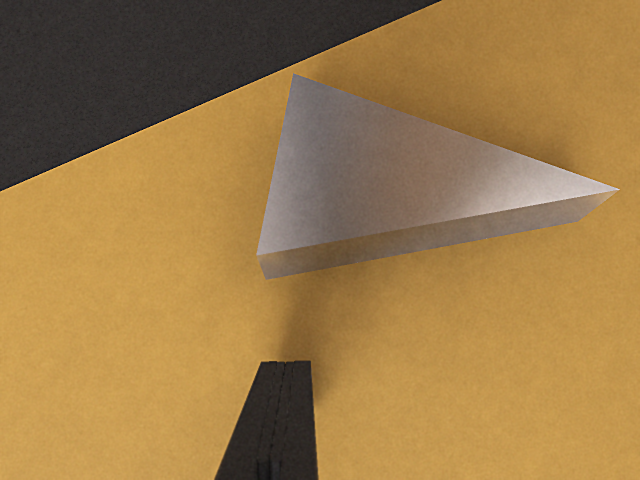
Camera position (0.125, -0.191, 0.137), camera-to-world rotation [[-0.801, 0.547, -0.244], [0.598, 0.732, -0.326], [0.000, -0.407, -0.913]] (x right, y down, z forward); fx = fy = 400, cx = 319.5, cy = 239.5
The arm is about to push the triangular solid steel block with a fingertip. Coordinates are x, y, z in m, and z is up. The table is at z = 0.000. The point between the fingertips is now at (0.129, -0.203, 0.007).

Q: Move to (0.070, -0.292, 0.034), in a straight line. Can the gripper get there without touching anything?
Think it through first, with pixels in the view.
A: Path of the gripper's tip: (286, 390) to (272, 61)
Height above the table: 0.007 m to 0.034 m
After 0.031 m, a finger hits the triangular solid steel block at (258, 259).
Answer: No

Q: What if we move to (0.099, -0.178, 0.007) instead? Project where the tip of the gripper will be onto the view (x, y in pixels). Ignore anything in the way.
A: (414, 396)

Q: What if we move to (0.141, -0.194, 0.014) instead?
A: (265, 445)
